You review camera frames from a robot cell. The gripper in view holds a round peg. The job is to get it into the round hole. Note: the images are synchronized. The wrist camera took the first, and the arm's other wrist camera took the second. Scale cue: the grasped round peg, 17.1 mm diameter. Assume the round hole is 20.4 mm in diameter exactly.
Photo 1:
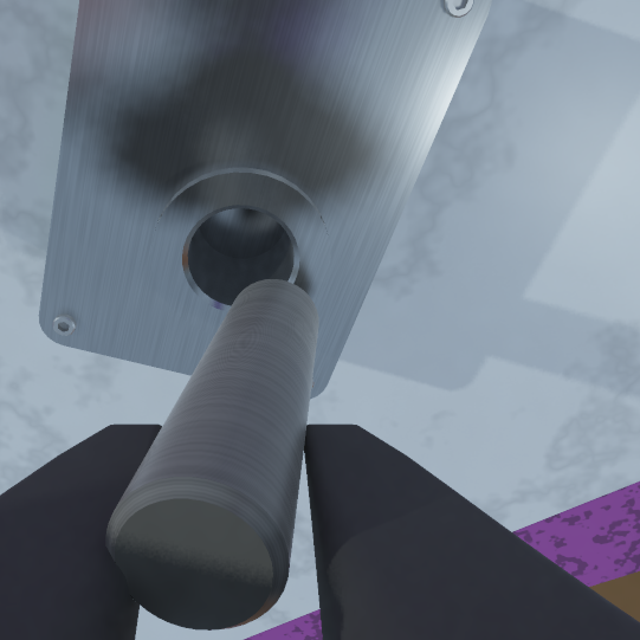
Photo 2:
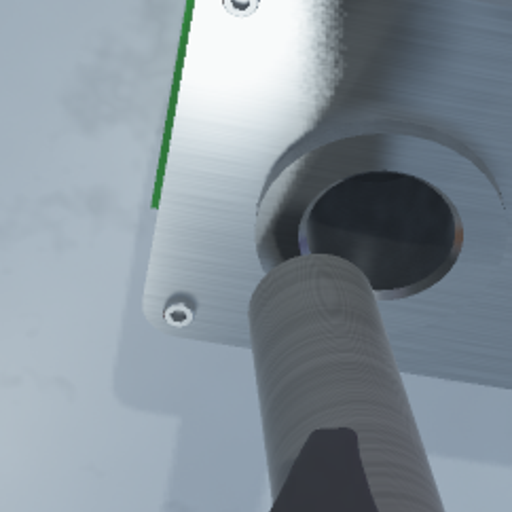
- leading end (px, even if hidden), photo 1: (274, 320)
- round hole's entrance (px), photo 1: (240, 261)
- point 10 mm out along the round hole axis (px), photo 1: (240, 284)
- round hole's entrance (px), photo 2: (380, 237)
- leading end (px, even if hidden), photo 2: (310, 304)
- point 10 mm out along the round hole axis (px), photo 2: (383, 290)
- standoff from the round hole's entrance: 0.49 cm
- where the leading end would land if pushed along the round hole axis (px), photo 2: (311, 278)
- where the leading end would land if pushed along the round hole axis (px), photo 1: (273, 308)
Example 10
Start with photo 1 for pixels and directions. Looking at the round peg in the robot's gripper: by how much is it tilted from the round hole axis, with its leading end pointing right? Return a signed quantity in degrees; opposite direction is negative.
8
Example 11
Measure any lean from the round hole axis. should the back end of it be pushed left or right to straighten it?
right
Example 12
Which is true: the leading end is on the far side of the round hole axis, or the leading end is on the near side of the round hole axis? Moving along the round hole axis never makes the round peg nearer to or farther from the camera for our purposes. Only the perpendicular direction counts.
far side
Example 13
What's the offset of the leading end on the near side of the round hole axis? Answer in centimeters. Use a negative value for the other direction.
-1.02
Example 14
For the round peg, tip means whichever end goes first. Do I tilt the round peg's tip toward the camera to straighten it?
Yes.
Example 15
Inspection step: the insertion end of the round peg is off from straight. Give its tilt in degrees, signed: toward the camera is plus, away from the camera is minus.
-10°
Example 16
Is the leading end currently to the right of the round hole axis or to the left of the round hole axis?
right
